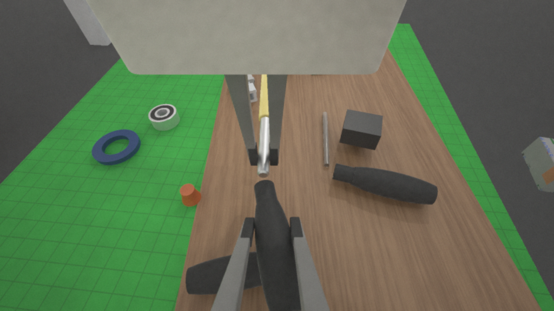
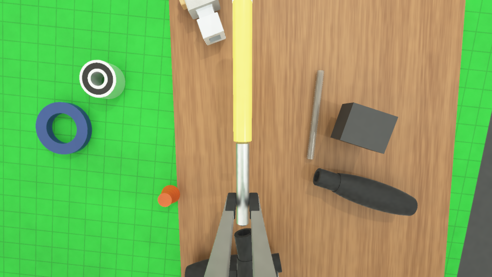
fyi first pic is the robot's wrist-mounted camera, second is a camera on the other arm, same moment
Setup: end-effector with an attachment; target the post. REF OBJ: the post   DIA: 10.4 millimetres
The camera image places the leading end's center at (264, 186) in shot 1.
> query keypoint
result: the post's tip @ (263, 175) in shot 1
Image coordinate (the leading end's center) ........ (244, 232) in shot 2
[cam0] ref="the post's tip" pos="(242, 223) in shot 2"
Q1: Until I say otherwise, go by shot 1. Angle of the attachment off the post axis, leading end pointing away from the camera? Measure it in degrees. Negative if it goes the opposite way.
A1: 7
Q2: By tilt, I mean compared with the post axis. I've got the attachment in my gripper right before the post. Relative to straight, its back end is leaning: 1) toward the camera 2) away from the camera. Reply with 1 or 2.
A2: 1
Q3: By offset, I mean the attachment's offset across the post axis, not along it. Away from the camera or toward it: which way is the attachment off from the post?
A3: away
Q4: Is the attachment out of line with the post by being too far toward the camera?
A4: No
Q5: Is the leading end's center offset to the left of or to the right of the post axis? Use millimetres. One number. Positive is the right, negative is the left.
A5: 1.2
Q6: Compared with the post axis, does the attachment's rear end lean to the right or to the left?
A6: right
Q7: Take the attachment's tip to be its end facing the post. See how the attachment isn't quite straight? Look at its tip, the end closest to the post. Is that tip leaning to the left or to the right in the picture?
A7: Left
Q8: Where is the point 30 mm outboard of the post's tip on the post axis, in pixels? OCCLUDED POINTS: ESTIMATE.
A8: (261, 208)
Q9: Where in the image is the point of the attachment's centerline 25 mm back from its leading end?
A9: (269, 212)
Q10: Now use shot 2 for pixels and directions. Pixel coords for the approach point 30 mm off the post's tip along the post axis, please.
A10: (242, 259)
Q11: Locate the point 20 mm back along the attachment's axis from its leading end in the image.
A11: (248, 256)
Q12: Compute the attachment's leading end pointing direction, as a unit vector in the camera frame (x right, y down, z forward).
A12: [-0.18, -0.98, 0.00]
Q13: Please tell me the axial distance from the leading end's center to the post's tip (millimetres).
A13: 8.7
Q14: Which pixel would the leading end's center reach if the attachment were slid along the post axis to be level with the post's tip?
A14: (244, 222)
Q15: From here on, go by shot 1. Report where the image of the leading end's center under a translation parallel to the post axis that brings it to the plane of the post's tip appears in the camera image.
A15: (264, 177)
